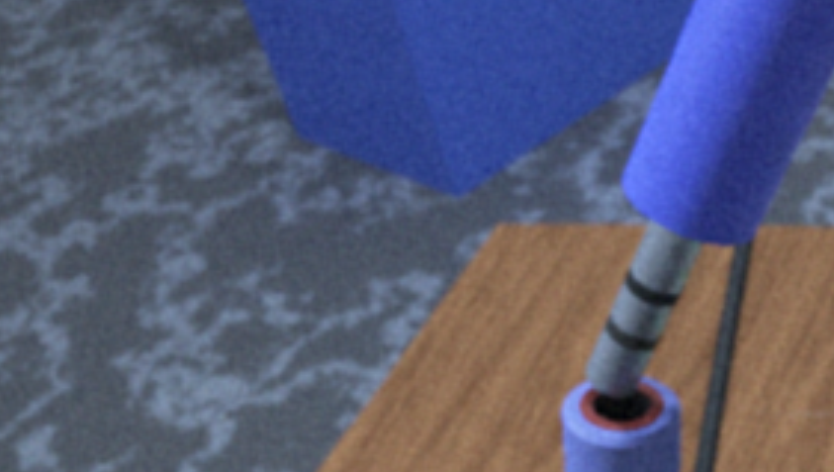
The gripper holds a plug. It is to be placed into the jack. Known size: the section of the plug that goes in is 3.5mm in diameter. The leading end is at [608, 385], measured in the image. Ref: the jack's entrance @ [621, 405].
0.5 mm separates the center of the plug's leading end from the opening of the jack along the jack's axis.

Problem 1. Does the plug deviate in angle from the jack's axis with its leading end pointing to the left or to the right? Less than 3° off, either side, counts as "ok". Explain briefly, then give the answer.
Leading end at [608, 385]
20 mm back along its center line: [731, 113]
If it were straight, that would be at [601, 95]
The difference has a component of 129.5 px to the right
At about 18.1 px/mm, that's 129.5 / 18.1 = 7.2 mm
Its tail end leans asin(7.2 / 20) = 21° that way, so its leading end points to the left
Final answer: left
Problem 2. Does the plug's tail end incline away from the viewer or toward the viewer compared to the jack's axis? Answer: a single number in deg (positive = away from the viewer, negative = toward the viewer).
0
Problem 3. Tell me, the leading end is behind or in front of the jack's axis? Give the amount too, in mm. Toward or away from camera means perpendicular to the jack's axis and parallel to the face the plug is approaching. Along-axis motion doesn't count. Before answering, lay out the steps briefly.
Leading end at [608, 385], jack at [621, 405]
Gap along the axis ≈ 0.5 mm
Pushed straight in, it lands at [608, 391]
Its miss has a component of 13.6 px away from the viewer
Scale that way ≈ 9.52 px/mm
Offset = 13.6 / 9.52 = 1.4 mm
Final answer: 1.4 mm behind
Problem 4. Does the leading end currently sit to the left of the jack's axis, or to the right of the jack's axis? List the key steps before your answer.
Leading end at [608, 385], jack at [621, 405]
Gap along the axis ≈ 0.5 mm
Pushed straight in, it lands at [608, 391]
Its miss has a component of 12.8 px to the left
Scale that way ≈ 15.73 px/mm
Offset = 12.8 / 15.73 = 0.8 mm
Final answer: left
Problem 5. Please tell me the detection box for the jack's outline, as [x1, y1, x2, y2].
[592, 387, 651, 423]
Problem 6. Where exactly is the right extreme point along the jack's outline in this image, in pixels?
[651, 404]
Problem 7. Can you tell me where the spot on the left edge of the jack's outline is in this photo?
[592, 405]
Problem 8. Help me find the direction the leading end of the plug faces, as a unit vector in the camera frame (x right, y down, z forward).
[-0.32, 0.74, 0.59]
